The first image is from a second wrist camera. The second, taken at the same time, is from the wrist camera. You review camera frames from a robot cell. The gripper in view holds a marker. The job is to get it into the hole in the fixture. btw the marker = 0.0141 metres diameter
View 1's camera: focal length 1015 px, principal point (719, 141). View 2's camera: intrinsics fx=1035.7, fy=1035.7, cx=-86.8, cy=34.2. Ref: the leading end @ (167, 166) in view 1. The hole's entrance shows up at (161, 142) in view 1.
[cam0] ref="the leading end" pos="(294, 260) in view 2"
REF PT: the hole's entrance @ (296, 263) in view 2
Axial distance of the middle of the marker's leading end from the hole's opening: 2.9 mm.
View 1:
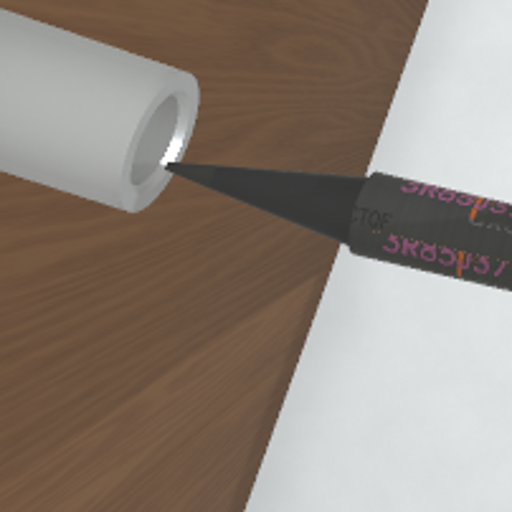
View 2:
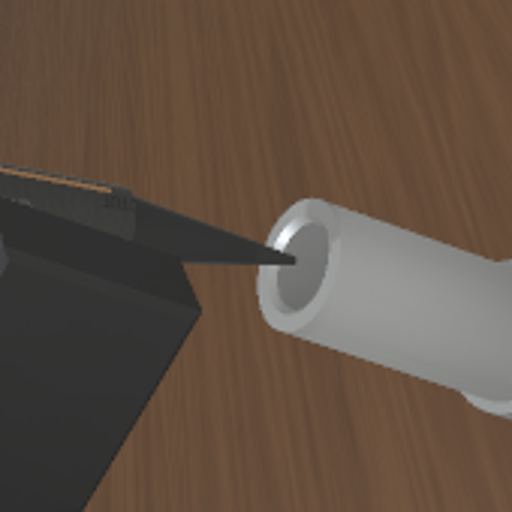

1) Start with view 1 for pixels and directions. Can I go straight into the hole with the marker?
No. Swing the marker's back end 5° down in the image and 6° away from the camera, pivoting on its leading end. Shift the marker 0.003 m up in the image and 0.002 m away from the camera. Then push it straight in.
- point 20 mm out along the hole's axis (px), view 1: (281, 182)
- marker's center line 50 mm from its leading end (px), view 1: (468, 237)
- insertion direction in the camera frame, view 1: [-0.93, -0.33, -0.14]
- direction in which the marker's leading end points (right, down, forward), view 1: [-0.97, -0.24, -0.05]
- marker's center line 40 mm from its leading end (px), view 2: (78, 220)
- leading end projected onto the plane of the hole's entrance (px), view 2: (308, 265)
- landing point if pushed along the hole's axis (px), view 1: (149, 160)
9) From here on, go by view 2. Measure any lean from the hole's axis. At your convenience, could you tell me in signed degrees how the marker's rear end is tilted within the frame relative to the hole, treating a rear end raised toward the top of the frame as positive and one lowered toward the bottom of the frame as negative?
-8°
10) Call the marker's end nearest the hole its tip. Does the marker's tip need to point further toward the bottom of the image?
Yes
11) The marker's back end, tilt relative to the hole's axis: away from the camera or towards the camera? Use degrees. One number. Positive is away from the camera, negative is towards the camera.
1
